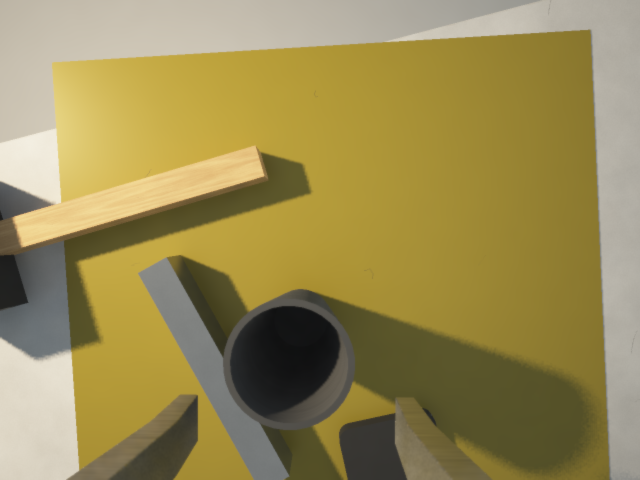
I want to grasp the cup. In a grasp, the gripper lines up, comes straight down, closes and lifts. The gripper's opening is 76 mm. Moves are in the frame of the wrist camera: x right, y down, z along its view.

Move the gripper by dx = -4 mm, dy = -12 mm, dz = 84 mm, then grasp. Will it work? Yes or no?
Yes

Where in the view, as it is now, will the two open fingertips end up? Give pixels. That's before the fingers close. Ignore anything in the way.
[234, 333] and [361, 335]

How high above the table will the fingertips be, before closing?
60 mm
